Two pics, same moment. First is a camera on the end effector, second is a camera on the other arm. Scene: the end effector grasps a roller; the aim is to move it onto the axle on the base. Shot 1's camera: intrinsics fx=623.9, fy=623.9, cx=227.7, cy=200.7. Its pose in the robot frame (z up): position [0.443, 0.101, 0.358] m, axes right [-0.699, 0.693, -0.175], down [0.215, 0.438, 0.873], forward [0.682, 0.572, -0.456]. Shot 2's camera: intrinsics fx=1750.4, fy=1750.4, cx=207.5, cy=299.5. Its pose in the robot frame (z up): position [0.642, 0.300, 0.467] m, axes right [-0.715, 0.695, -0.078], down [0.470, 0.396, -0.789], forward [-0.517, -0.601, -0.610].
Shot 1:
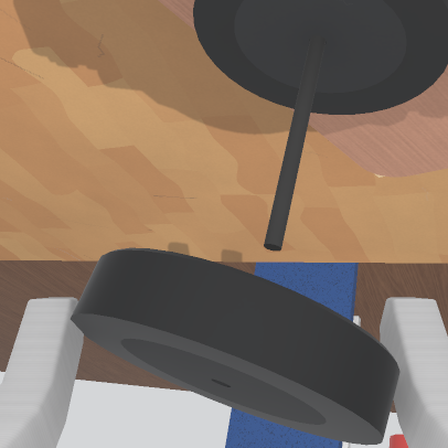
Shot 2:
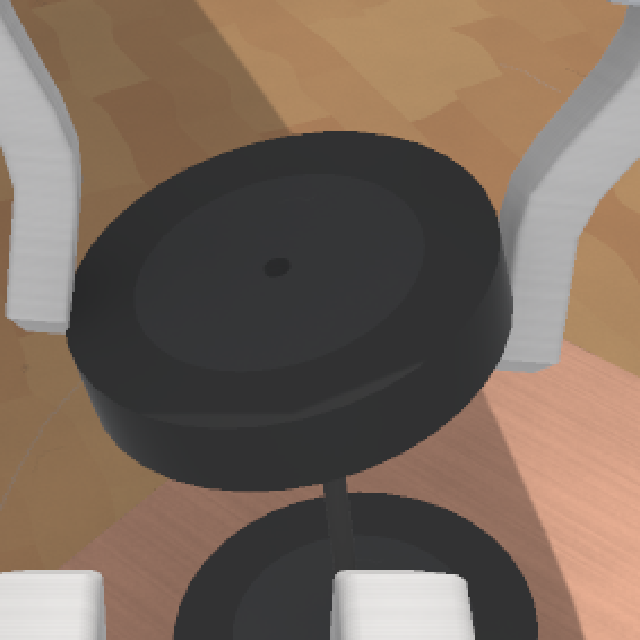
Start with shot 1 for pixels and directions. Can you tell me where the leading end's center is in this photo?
[243, 320]

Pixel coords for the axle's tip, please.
[272, 247]

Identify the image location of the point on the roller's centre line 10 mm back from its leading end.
[224, 374]

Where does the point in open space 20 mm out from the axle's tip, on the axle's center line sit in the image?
[248, 355]

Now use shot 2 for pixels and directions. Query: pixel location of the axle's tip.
[324, 401]

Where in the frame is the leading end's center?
[297, 334]

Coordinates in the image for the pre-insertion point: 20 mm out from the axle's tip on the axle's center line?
[309, 288]

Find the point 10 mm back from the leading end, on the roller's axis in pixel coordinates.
[279, 276]

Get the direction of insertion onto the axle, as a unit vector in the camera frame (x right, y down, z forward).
[0.13, 0.75, 0.65]

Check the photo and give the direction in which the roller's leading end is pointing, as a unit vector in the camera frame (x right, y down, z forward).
[0.26, 0.74, 0.62]

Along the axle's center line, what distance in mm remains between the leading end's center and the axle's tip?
14.0 mm

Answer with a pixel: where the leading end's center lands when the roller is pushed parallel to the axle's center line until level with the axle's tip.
[308, 412]

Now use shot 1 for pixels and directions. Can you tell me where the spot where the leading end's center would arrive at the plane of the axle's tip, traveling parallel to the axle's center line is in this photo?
[260, 248]

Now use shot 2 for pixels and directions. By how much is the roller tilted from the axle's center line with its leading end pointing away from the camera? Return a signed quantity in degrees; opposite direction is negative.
-1.0

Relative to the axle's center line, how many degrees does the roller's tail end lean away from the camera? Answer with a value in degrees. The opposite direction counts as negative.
1.0

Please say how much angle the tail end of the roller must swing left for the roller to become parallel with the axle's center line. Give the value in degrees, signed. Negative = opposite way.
-7.1

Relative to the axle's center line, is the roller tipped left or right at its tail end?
Left

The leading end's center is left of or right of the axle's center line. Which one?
Left

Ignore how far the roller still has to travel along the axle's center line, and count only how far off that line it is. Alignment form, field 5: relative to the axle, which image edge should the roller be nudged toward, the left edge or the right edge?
Right edge

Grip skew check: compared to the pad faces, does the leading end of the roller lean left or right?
Right

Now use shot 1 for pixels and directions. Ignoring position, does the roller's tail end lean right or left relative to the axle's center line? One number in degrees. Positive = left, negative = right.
7.2
